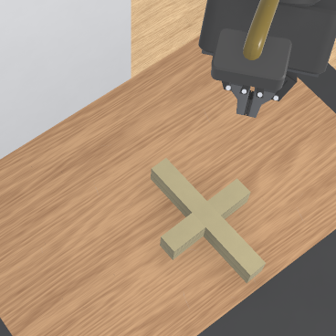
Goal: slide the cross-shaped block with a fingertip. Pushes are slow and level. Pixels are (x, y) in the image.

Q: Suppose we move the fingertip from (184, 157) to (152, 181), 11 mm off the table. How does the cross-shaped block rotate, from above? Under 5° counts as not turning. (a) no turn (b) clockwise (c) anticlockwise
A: c

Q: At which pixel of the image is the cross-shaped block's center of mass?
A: (205, 218)
